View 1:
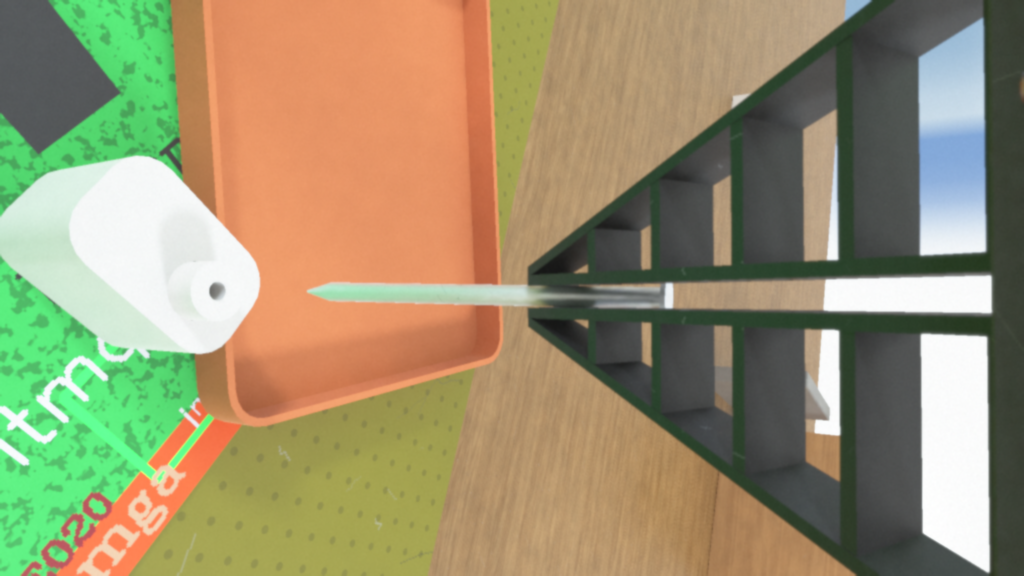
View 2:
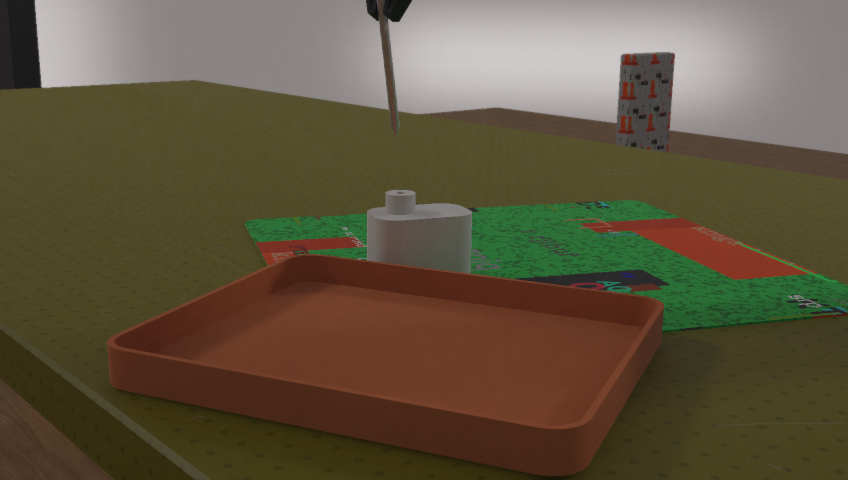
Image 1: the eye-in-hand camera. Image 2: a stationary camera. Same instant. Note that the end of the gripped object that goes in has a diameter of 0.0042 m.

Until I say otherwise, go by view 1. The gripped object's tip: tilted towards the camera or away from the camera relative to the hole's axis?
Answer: Towards
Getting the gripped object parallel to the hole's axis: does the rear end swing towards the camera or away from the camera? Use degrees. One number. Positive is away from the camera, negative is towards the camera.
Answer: -12
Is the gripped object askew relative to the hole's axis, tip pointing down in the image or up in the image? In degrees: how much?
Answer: Up, 1 deg
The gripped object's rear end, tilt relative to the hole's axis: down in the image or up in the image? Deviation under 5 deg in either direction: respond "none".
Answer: none
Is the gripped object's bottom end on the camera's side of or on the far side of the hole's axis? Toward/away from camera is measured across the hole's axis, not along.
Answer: Far side
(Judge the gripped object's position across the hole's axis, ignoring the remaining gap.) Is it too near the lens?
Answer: No
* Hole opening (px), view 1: x=218, y=291
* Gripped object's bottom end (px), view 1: x=308, y=291
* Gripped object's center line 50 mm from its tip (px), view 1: x=513, y=295
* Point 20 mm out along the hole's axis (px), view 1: x=272, y=291
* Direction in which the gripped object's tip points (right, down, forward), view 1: [-0.93, -0.02, 0.36]
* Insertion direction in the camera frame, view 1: [-0.84, 0.00, 0.54]
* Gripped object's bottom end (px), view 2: x=396, y=138
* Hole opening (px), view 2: x=400, y=192
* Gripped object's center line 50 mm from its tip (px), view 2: x=384, y=33
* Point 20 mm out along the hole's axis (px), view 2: x=400, y=151
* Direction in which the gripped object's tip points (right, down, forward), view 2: [0.10, 0.91, 0.40]
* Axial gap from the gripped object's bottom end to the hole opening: 2.70 cm
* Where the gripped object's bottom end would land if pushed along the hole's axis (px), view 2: x=396, y=194
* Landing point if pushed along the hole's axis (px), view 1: x=232, y=291
